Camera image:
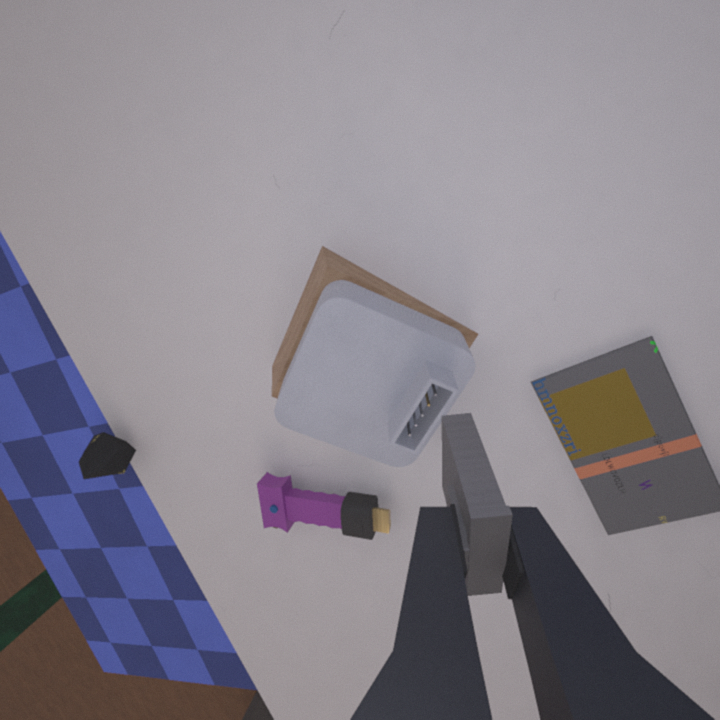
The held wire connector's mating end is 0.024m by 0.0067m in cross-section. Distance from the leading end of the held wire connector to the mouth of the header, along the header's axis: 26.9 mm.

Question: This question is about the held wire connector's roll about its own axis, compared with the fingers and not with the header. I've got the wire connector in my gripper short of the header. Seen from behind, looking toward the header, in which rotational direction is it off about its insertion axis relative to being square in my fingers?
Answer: Counter-clockwise

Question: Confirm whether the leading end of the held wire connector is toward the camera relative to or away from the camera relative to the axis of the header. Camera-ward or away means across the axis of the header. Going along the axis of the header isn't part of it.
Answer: toward

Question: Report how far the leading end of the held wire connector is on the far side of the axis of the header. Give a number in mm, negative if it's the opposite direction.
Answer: -8.4

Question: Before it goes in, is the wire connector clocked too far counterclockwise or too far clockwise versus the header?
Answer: counterclockwise

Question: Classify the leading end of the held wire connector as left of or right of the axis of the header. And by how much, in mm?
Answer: right, 6.5 mm

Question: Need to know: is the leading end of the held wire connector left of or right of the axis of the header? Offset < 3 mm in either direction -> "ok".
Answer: right

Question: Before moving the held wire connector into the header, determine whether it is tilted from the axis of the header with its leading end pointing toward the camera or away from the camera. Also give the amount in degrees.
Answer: toward, 5.9 degrees

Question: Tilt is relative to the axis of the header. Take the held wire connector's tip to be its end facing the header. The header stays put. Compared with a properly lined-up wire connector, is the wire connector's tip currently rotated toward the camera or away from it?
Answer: The tip is rotated 5.9° toward the camera.

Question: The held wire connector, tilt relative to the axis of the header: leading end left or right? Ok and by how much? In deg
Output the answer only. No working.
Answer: left, 1.1 degrees

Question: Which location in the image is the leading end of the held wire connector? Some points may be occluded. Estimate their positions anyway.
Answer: (455, 450)

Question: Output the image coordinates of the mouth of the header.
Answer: (422, 418)

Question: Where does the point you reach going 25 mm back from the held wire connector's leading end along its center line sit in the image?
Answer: (482, 542)

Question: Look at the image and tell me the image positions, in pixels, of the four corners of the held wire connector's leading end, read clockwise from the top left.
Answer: (441, 414), (470, 411), (467, 482), (441, 484)

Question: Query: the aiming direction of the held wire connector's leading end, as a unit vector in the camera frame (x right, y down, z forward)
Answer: [-0.04, -0.55, 0.83]

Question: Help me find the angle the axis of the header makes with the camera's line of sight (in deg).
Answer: 36.5 degrees

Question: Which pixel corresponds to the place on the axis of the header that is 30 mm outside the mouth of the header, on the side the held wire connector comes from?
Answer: (437, 489)

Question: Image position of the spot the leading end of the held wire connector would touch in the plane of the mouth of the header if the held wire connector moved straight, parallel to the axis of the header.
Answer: (438, 391)

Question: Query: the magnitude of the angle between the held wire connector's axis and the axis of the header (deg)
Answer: 6.0 degrees
